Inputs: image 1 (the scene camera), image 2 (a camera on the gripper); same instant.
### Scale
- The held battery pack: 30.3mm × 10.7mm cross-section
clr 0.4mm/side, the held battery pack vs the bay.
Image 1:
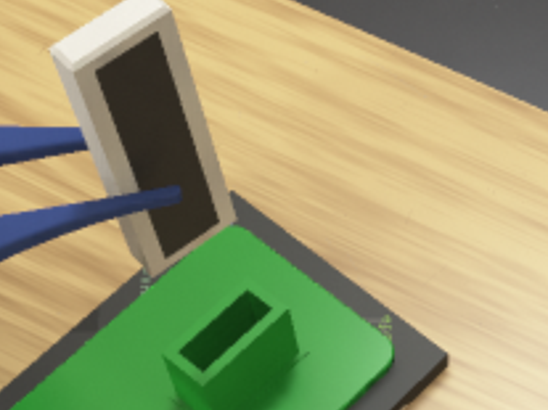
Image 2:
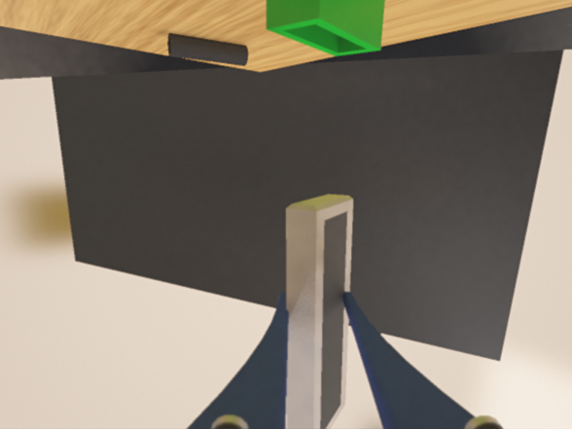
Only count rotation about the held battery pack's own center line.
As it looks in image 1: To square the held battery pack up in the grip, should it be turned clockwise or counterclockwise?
clockwise
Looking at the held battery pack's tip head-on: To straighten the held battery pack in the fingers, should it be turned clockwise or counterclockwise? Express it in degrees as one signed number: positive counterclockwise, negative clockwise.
30
